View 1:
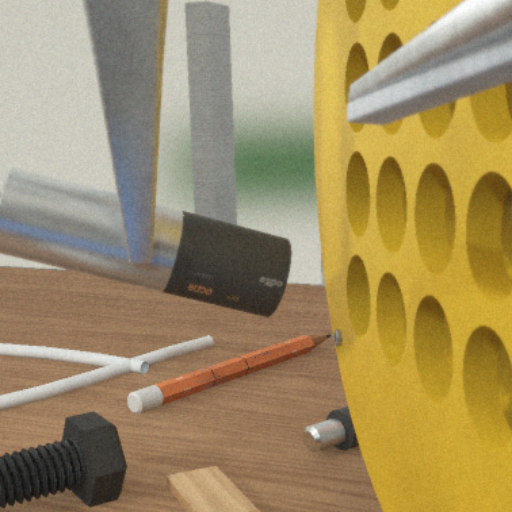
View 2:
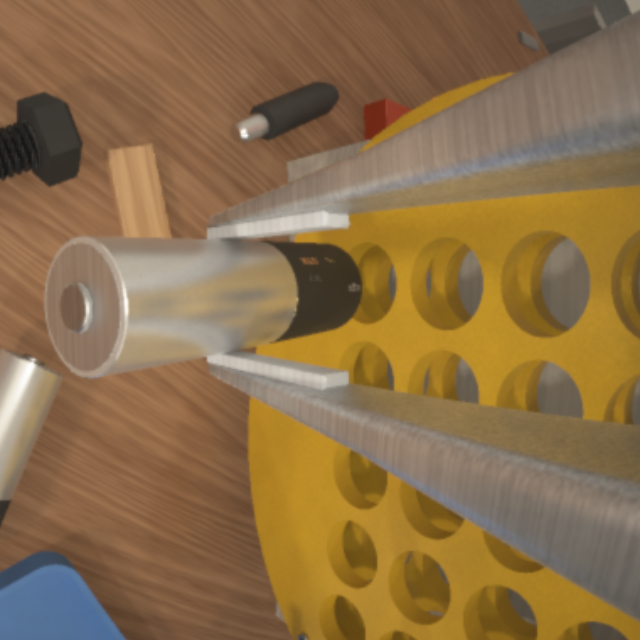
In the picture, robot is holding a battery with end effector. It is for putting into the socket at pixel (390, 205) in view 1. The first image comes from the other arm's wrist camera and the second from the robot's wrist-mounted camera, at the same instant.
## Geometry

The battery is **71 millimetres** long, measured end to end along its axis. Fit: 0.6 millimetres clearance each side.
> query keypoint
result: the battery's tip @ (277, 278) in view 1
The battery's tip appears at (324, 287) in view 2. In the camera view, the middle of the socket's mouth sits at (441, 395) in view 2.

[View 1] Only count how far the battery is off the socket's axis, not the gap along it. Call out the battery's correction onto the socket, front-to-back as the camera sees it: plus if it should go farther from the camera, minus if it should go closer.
-29.0 mm
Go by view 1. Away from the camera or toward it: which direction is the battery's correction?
Toward the camera.
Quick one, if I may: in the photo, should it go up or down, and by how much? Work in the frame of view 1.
Up, 16.0 mm
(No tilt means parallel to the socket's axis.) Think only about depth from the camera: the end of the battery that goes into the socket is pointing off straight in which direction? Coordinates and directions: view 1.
Away from the camera
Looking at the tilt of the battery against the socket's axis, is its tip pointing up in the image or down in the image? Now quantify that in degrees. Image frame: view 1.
17° down
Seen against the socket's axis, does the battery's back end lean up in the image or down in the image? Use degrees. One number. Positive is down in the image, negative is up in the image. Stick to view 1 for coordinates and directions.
-17
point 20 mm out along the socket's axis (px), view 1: (305, 209)
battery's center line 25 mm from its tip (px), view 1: (184, 254)
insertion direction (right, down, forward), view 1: [0.98, -0.07, 0.19]
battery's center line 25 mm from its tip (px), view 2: (263, 292)
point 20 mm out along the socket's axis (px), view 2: (388, 408)
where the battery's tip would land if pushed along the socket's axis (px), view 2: (383, 285)
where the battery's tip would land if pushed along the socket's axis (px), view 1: (358, 272)
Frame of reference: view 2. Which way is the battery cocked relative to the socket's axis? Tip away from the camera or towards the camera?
away
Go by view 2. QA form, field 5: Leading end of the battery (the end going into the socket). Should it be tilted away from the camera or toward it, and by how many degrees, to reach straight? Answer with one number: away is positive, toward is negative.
-17°
